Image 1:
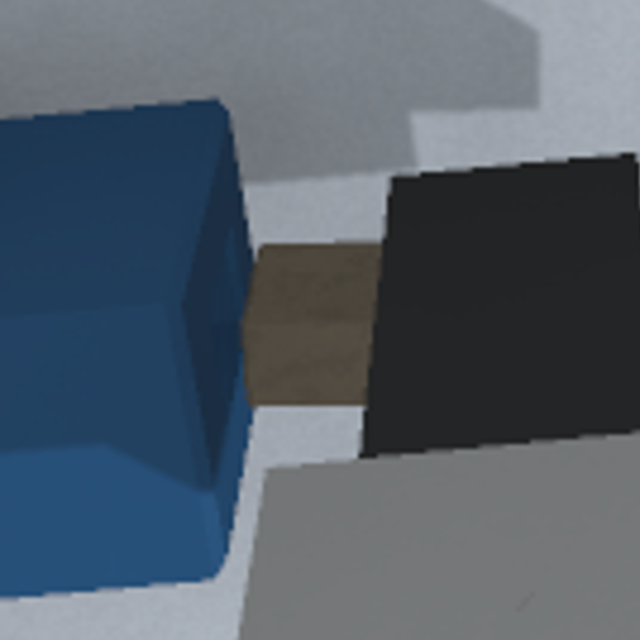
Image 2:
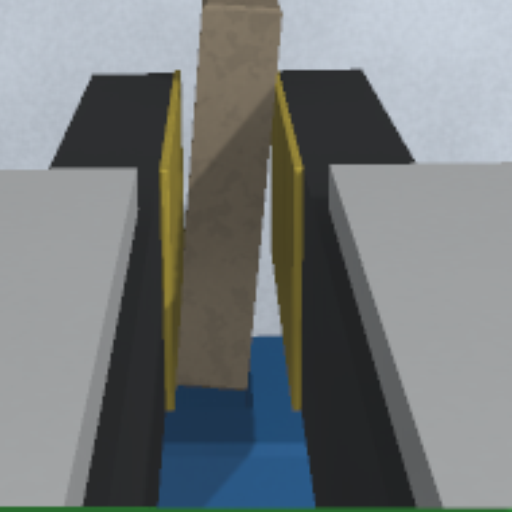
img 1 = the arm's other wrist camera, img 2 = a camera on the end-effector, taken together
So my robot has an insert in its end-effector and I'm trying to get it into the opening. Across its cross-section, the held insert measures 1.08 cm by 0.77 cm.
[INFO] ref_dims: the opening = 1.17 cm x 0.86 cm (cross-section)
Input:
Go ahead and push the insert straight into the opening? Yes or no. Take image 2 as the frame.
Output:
No. Swing the insert's tail end 5.2° left, pivoting on its tip. Then push it straight in.
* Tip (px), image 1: (250, 323)
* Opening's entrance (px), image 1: (229, 320)
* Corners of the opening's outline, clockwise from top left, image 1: (231, 233), (246, 321), (228, 412), (211, 320)
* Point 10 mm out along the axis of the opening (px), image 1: (351, 309)
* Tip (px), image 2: (210, 368)
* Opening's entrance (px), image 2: (206, 381)
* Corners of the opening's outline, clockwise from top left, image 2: (169, 360), (244, 359), (247, 405), (165, 405)
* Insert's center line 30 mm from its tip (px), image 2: (232, 101)
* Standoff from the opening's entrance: 1.7 mm
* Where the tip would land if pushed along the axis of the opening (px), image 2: (210, 382)
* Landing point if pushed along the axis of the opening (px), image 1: (230, 325)

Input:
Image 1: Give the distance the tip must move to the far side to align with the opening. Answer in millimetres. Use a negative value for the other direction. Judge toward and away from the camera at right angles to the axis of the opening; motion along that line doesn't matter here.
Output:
-0.2
